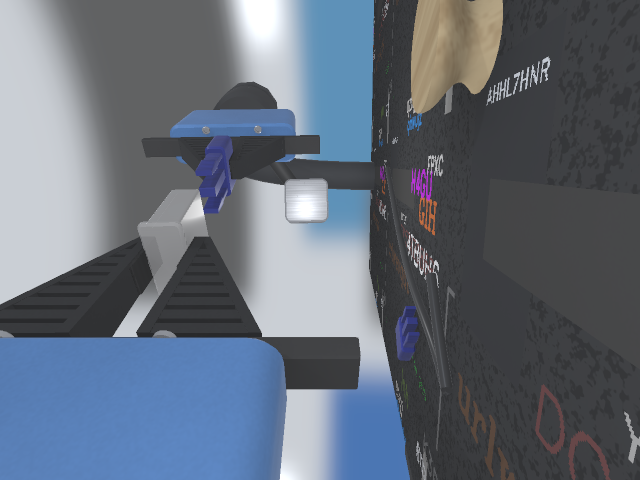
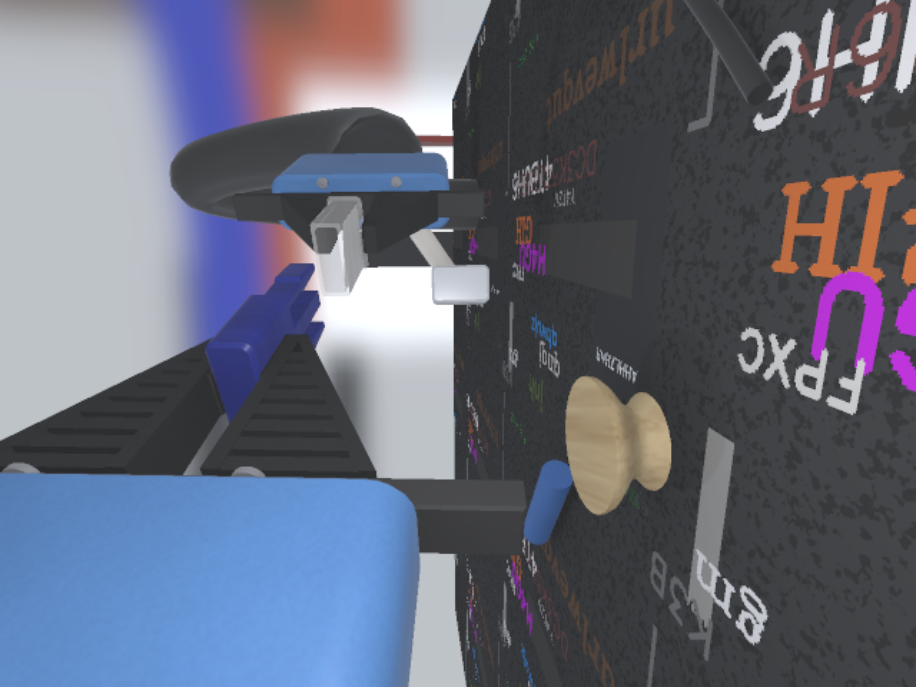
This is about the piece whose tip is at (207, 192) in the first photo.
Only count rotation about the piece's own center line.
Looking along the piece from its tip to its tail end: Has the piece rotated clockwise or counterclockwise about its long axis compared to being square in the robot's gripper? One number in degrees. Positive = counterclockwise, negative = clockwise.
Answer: 0

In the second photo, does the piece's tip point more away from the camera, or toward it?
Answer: Away
